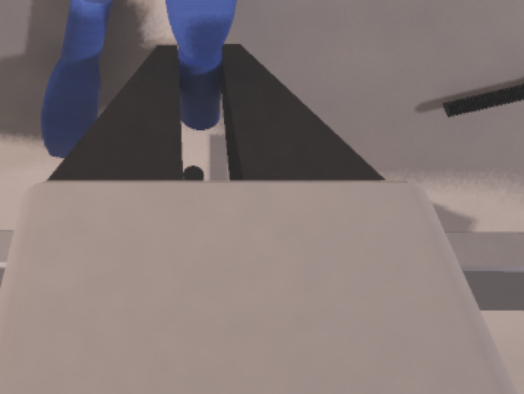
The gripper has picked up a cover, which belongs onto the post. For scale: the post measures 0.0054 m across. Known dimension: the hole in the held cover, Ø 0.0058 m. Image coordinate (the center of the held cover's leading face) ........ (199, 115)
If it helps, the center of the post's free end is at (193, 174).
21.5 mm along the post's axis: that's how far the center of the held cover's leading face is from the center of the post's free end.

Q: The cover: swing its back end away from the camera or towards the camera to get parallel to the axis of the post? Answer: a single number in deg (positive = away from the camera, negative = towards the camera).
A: 0
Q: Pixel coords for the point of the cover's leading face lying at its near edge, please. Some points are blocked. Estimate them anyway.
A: (199, 131)
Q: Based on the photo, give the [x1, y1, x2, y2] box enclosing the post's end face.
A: [183, 165, 203, 183]
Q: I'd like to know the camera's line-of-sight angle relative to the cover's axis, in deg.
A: 42°
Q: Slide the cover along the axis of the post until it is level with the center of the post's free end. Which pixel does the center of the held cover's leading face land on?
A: (199, 174)
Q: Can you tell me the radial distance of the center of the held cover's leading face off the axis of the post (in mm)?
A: 2 mm
